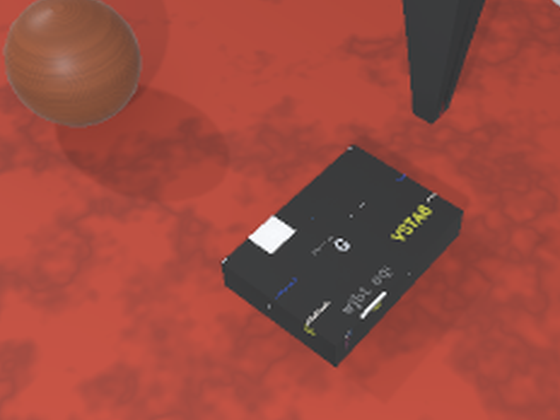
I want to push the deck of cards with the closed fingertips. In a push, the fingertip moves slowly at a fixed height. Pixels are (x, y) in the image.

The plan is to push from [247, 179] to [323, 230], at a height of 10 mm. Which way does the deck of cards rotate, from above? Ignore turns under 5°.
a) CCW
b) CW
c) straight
c
